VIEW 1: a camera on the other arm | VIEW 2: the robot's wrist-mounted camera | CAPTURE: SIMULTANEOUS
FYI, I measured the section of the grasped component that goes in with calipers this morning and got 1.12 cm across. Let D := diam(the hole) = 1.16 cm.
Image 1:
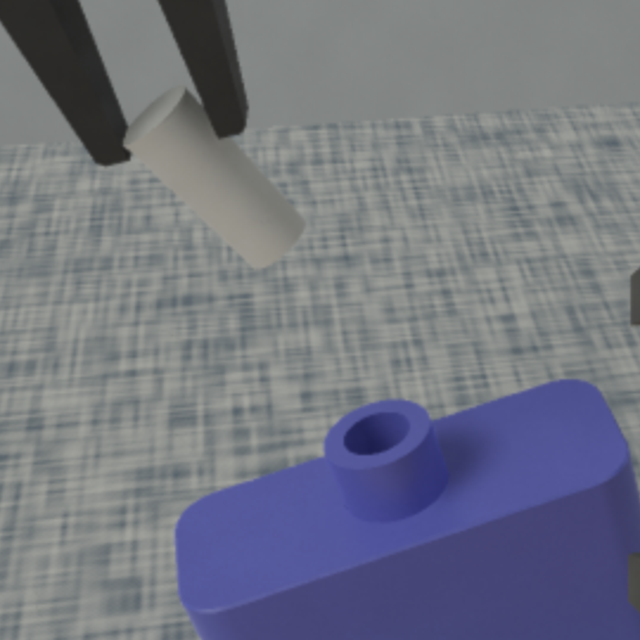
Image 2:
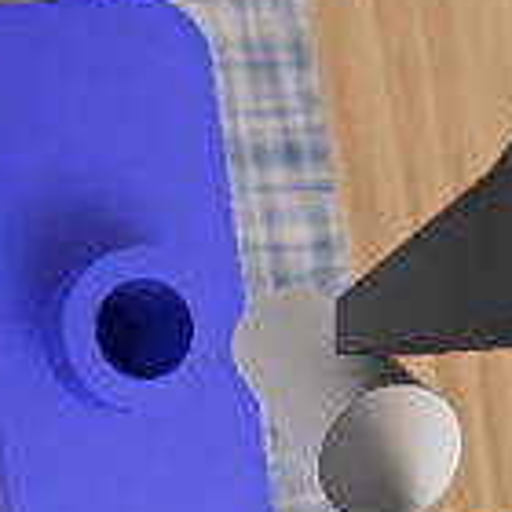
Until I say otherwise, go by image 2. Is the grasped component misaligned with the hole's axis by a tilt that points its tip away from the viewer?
Yes

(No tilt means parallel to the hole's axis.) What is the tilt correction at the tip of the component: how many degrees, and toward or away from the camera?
5° toward the camera

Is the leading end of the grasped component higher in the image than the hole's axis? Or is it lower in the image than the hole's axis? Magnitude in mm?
Lower, 3.9 mm

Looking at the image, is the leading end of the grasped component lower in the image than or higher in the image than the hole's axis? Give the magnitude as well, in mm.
Lower, 3.9 mm

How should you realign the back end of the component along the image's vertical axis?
Tilt it up

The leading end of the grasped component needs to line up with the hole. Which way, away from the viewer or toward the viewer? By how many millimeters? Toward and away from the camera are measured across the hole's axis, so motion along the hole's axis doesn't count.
Toward, 2.0 mm

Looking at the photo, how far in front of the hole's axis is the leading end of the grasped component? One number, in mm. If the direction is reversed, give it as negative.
-2.0

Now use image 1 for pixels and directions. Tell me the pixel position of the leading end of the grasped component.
(278, 243)

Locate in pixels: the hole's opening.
(376, 433)

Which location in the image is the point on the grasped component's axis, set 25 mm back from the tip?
(157, 118)

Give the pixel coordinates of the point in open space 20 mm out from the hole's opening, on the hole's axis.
(340, 336)

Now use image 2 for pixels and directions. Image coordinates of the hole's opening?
(144, 329)

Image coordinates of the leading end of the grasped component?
(288, 341)

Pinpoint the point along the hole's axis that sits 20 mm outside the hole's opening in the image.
(196, 317)

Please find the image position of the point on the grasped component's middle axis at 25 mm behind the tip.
(386, 452)

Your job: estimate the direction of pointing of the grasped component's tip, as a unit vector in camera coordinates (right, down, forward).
[-0.31, -0.42, 0.85]

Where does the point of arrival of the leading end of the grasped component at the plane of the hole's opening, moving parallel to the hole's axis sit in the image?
(168, 359)

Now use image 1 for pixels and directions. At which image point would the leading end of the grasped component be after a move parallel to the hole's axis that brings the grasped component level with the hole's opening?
(357, 447)

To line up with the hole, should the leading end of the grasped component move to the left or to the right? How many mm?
Right, 3.9 mm

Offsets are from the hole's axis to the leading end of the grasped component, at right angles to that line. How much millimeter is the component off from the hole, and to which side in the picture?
3.9 mm to the left
